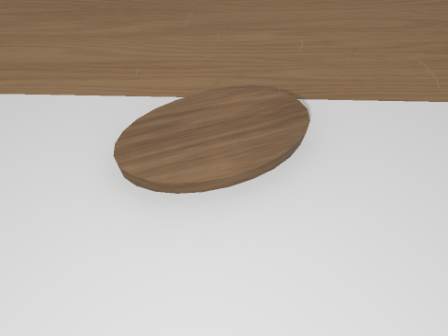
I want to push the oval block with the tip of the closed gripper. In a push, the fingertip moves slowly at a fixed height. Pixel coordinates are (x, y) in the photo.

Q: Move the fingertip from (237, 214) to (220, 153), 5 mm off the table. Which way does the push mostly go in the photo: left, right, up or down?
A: up

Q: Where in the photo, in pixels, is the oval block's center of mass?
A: (213, 138)

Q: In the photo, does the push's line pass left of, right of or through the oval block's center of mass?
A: Through it

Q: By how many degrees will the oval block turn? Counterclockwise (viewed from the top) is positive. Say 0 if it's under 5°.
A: 0
